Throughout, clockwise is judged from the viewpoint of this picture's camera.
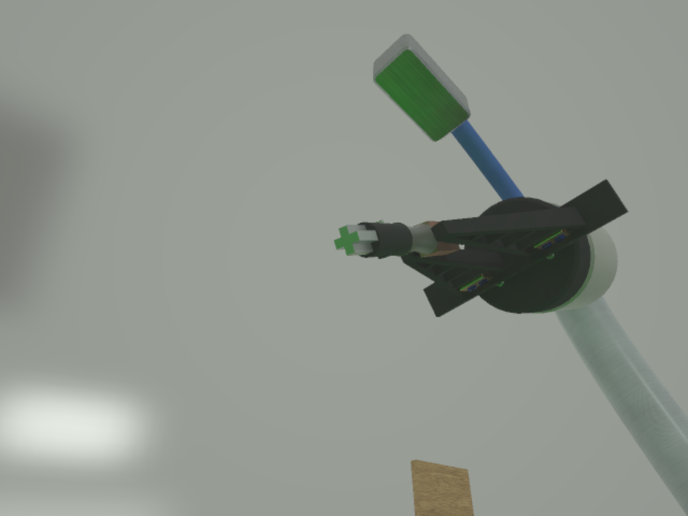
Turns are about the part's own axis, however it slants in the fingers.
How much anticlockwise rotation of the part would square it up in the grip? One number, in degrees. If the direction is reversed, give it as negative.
12
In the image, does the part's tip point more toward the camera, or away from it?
toward
